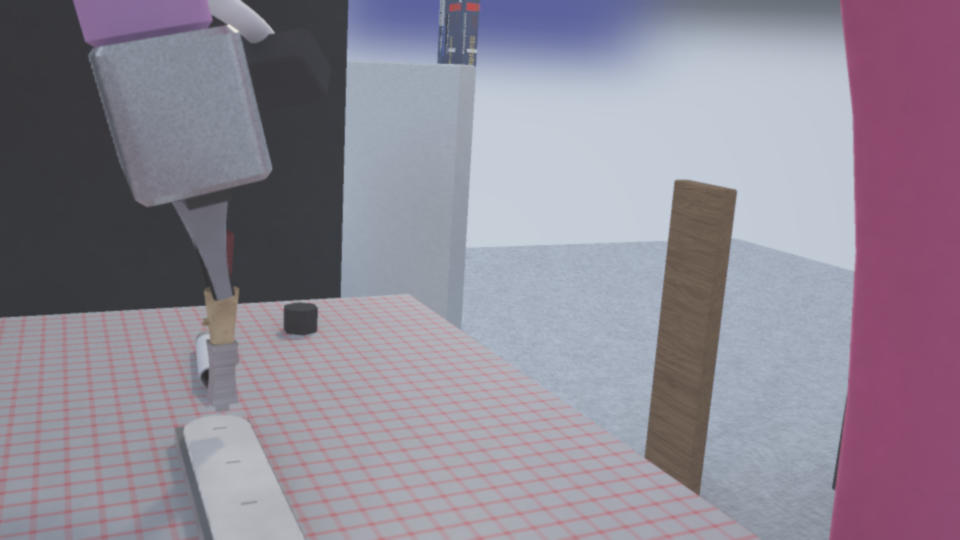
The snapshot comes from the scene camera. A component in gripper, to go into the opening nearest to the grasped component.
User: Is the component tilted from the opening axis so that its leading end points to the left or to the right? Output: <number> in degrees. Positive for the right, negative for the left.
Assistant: 0
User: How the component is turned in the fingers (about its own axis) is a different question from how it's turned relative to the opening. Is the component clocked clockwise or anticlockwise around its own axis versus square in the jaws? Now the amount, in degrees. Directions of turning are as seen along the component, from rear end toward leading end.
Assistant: Hard to tell from this view: probably between 12° clockwise and 24° anticlockwise. I'd look again from closer, or from another side.
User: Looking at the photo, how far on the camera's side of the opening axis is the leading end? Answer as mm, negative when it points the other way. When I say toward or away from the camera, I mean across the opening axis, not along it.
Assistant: 3.5
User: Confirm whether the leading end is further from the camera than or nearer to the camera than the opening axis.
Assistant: nearer
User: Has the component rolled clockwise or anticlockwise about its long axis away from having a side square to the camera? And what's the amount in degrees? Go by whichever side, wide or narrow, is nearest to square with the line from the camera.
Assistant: Unclear from this view: somewhere between 2° clockwise and 34° anticlockwise. I'd look again from closer, or from another side.
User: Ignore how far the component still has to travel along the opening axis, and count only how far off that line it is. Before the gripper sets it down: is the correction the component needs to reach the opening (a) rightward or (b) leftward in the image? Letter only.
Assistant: b
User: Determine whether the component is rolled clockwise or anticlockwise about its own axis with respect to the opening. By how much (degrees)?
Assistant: Can't tell exactly from this view: somewhere between 0° and 36° anticlockwise. I'd look again from closer, or from another side.
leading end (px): [222, 411]
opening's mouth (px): [219, 428]
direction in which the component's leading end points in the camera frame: [-0.05, 0.98, 0.20]
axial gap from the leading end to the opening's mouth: 10.1 mm
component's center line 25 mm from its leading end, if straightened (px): [222, 361]
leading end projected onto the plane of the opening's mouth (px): [222, 430]
